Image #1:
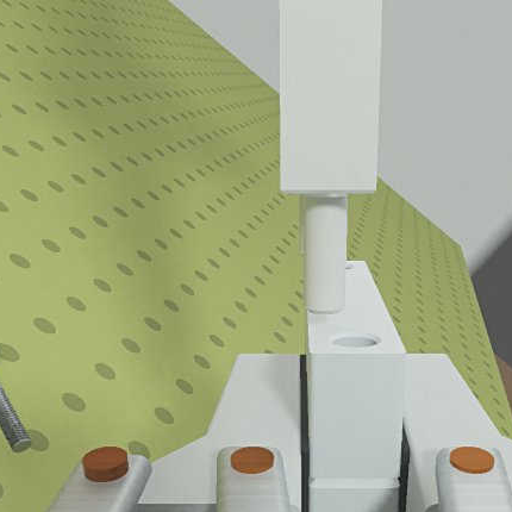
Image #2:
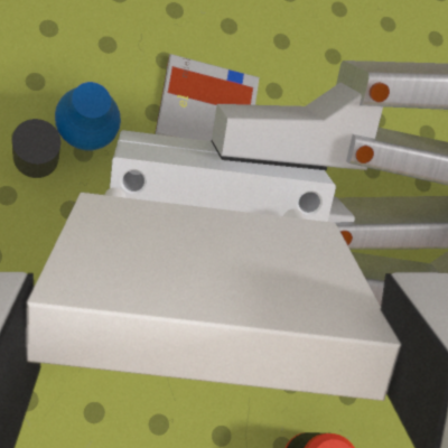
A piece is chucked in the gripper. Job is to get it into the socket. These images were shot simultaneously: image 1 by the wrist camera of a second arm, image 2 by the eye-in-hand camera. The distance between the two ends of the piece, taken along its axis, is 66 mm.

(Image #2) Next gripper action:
Move the piece 5 mm right and 2 mm closer to the camera. Then guide it straight in.

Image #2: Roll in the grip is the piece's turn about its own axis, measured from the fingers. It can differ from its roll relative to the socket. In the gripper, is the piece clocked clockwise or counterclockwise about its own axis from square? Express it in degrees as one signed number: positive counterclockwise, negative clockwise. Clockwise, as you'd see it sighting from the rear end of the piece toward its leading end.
-6

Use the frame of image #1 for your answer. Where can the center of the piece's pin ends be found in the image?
[317, 278]

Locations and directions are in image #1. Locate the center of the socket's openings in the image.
[343, 295]

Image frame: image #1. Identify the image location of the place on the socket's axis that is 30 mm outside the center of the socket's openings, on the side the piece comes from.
[348, 70]

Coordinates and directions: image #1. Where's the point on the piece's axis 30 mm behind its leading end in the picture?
[319, 58]

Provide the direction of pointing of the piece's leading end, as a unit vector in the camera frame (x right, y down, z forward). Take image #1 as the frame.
[0.00, 0.96, 0.29]

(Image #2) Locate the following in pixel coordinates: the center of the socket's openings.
[222, 192]

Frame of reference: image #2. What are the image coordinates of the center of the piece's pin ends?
[204, 207]

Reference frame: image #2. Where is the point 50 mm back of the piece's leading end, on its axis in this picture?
[208, 304]

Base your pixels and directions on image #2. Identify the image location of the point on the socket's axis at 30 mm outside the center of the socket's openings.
[232, 240]

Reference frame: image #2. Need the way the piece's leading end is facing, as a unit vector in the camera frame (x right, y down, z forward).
[0.02, -0.41, 0.91]

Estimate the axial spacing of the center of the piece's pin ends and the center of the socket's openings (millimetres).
2 mm

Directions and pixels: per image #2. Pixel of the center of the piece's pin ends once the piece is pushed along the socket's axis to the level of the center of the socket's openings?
[204, 205]

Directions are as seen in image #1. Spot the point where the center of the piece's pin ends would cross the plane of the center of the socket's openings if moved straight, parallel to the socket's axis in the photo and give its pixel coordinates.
[317, 289]
